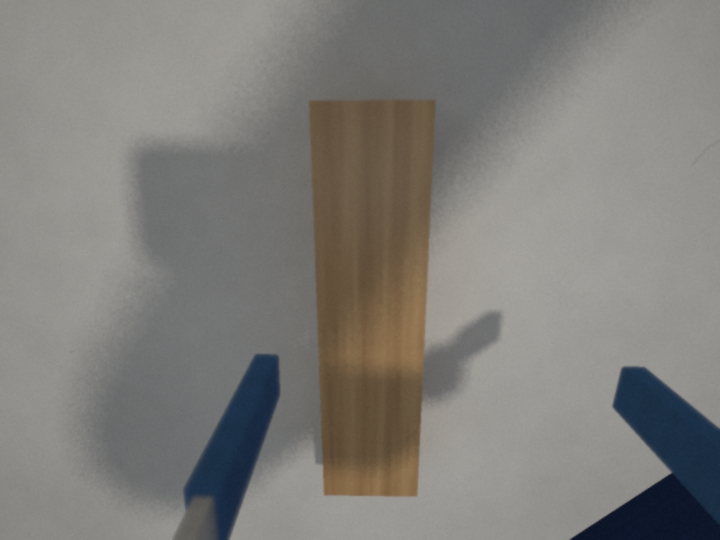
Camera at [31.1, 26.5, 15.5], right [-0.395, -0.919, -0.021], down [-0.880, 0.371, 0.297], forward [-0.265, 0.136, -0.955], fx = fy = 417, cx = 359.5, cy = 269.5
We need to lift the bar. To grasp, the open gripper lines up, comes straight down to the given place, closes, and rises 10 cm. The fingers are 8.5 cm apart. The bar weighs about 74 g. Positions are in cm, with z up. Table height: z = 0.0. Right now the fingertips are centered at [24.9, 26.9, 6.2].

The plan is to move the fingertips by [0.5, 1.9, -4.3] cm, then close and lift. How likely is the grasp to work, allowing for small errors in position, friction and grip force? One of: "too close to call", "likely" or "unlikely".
likely

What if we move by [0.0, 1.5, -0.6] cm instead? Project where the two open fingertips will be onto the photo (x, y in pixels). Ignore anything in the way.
[234, 381] and [546, 392]
